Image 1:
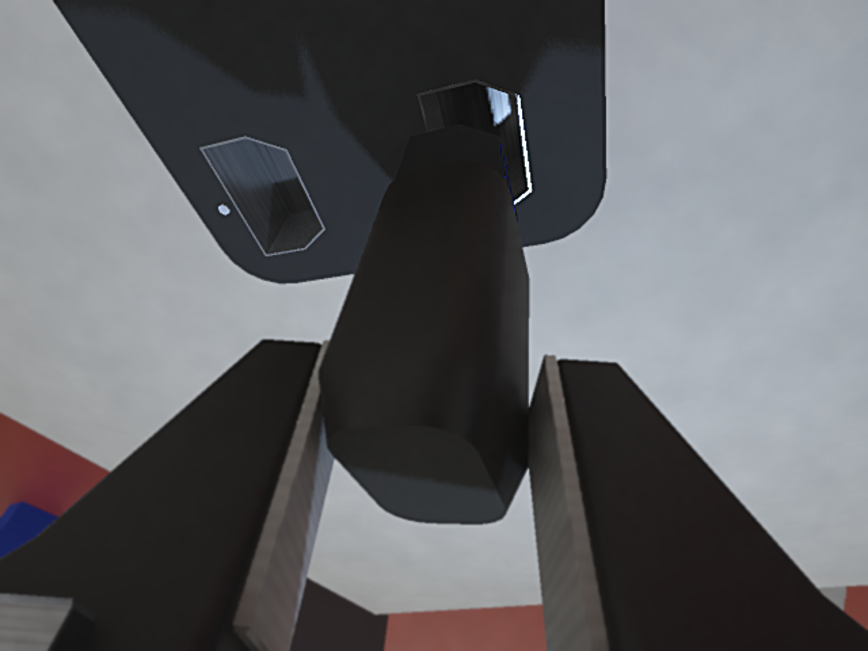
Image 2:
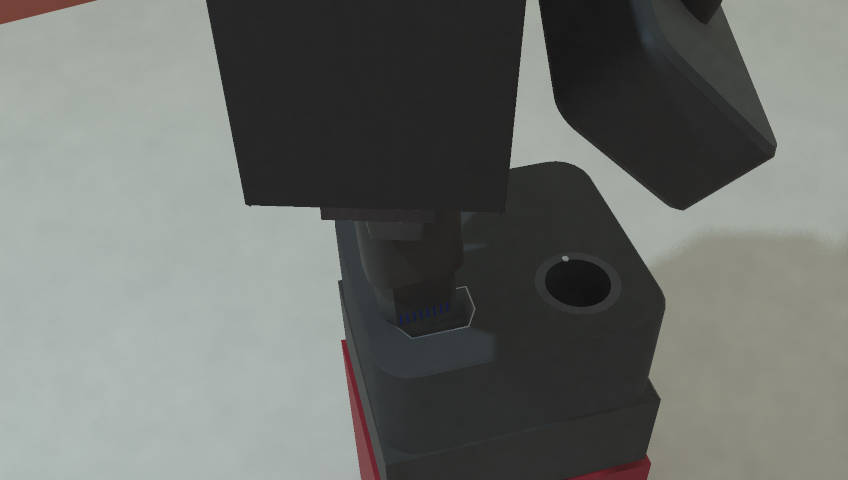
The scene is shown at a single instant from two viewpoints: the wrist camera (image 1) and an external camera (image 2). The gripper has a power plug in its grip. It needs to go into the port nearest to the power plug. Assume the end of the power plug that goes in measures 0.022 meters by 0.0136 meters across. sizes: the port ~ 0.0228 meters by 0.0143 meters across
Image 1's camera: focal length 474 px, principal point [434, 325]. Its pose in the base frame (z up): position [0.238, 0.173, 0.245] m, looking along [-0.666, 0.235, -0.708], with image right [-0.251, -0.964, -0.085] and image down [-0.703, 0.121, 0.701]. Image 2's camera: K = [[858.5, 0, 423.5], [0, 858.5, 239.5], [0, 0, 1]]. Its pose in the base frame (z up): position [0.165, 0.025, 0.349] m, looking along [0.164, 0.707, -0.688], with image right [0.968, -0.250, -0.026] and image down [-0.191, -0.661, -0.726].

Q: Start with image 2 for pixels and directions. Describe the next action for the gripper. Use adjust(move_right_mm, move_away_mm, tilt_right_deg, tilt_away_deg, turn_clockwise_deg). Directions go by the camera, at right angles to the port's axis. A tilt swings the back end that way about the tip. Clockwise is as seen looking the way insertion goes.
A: adjust(4.3, -1.5, 3, -3, 3)
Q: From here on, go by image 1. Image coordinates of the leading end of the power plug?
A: [469, 187]
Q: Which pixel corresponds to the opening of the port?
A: [479, 155]
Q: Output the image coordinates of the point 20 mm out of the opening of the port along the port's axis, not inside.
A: [477, 221]
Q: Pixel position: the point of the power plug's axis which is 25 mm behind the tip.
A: [453, 289]
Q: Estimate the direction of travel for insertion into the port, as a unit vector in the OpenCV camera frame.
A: [0.08, -0.70, 0.71]
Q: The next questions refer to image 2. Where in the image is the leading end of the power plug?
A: [417, 302]
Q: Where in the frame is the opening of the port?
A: [433, 313]
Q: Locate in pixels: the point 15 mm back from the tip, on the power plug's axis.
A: [412, 263]
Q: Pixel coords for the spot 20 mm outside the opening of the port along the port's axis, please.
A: [432, 262]
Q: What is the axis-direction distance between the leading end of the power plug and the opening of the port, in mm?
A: 2.9
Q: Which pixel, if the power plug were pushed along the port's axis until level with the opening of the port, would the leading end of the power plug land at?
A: [418, 309]
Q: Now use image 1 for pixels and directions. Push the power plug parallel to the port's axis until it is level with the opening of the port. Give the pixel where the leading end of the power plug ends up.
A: [470, 179]
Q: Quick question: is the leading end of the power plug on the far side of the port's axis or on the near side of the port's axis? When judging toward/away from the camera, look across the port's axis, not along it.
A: far side
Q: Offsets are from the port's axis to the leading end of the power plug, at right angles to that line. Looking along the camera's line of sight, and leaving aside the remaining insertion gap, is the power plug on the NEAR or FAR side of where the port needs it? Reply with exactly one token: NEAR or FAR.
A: FAR
